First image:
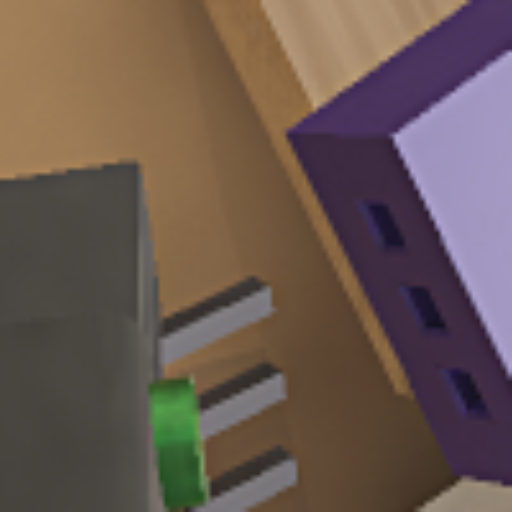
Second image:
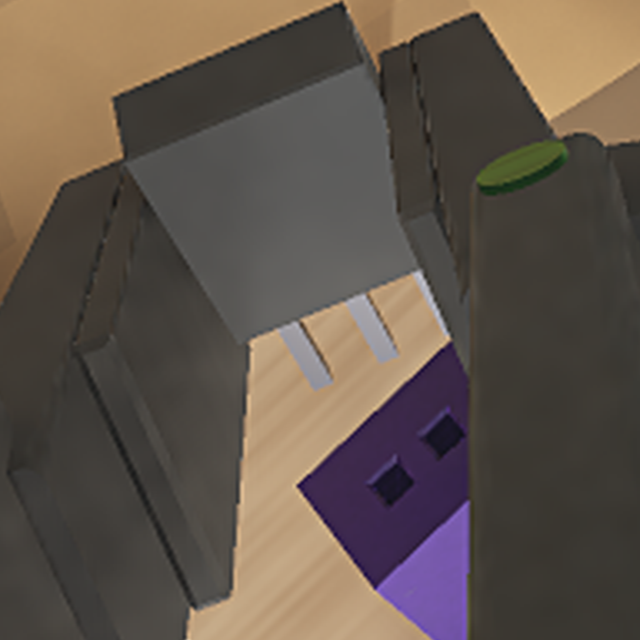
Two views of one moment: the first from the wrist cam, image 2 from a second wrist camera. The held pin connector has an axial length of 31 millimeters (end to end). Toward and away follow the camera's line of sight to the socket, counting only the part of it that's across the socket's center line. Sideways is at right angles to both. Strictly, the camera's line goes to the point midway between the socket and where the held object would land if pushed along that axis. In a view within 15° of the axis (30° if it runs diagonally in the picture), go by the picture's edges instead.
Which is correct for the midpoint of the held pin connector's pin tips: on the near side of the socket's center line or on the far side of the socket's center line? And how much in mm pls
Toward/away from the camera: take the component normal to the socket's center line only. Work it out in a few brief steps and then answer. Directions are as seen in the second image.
The second image: tip at (387, 351), socket at (442, 433)
The first image: tip at (276, 379), socket at (424, 311)
Let g be the gap along the axis, d the offset away from the second image's camera, and s the offset to the right in the second image
s ≈ 1.3 mm
In the second image it looks 6.7 mm out along the axis: 0.59 g + 0.8 d - 0.01 s = 6.7
In the first image it looks 8.4 mm out along the axis: 0.91 g + 0.4 d - 0.13 s = 8.4
Solving: g = 8.5 mm, d = 2.1 mm
=> 2.1 mm to the far side
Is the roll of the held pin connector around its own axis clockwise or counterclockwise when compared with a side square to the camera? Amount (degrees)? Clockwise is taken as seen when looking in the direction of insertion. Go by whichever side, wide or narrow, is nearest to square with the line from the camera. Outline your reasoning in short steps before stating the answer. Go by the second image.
Across its tip, its midline runs from (311, 382) to (462, 320)
Square to the camera, that would run from (315, 393) to (458, 311)
So it's rolled about 10° clockwise
=> 10° clockwise
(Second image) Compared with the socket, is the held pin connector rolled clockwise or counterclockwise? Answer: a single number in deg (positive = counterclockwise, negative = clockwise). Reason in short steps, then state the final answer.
Across its tip, its midline runs from (311, 382) to (462, 320)
Matched to the socket, that would run from (321, 401) to (451, 302)
So it's rolled about 19° clockwise
=> -19
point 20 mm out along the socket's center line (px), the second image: (315, 305)
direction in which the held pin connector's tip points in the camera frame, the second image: [0.34, 0.71, 0.62]
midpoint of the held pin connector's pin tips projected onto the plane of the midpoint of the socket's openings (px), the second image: (438, 404)
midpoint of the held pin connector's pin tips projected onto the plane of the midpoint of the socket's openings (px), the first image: (393, 289)
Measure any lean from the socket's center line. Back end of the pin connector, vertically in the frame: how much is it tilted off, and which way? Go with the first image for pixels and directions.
9°, up
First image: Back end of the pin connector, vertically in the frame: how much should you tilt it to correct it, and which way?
9°, down
